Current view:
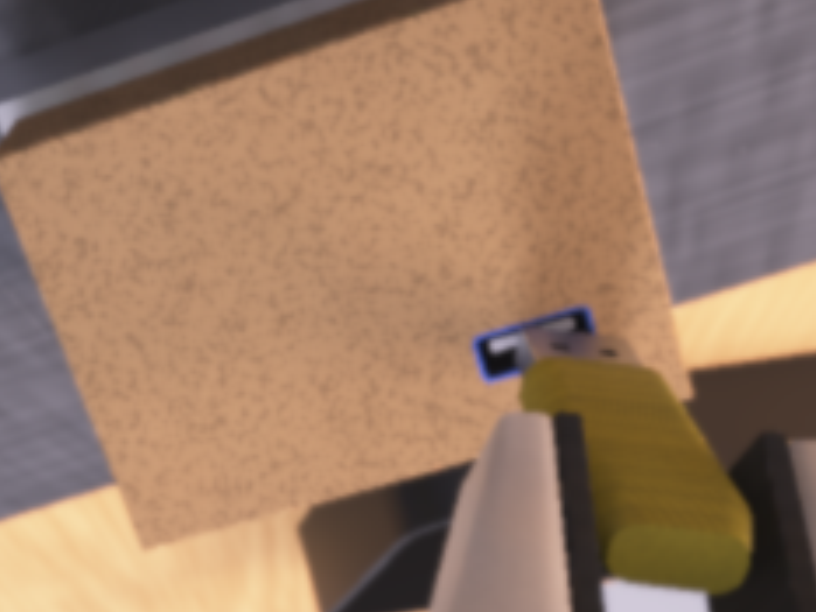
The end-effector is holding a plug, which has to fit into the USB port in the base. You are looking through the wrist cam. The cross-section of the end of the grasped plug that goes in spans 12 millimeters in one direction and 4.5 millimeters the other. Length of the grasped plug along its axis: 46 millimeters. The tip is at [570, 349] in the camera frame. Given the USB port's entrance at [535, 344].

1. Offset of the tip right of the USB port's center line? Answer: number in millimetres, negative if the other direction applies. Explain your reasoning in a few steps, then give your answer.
Tip at [570, 349], USB port at [535, 344]
Gap along the axis ≈ 0.4 mm
Pushed straight in, it lands at [569, 348]
Its miss has a component of 34.0 px right
Scale that way ≈ 8.88 px/mm
Offset = 34.0 / 8.88 = 3.8 mm
So: 3.8

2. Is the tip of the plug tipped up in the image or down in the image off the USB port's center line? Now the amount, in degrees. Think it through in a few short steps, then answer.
Tip at [570, 349]
30 mm back along its center line: [632, 470]
If it were straight, that would be at [646, 462]
The difference has a component of 8.8 px down in the image
At about 9.74 px/mm, that's 8.8 / 9.74 = 0.9 mm
Its back end leans asin(0.9 / 30) = 2° that way, so its tip points up in the image
So: Up, 2°

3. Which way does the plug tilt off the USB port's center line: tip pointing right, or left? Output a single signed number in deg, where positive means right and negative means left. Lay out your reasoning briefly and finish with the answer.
Tip at [570, 349]
30 mm back along its center line: [632, 470]
If it were straight, that would be at [646, 462]
The difference has a component of 12.8 px left
At about 10.89 px/mm, that's 12.8 / 10.89 = 1.2 mm
Its back end leans asin(1.2 / 30) = 2° that way, so its tip points right
So: 2

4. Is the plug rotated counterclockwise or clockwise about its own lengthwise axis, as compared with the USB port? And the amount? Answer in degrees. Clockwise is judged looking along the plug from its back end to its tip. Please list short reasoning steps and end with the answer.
Across its tip, its midline runs from [517, 343] to [623, 355]
Matched to the USB port, that would run from [517, 363] to [623, 334]
So it's rolled about 25° clockwise
So: Clockwise, 25°

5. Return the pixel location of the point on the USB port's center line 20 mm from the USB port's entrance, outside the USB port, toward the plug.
[578, 413]

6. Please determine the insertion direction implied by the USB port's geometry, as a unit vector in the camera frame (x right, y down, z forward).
[0.07, -0.35, 0.93]

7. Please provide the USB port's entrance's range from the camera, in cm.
16.3 cm

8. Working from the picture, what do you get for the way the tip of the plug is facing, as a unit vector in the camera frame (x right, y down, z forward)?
[0.11, -0.38, 0.92]
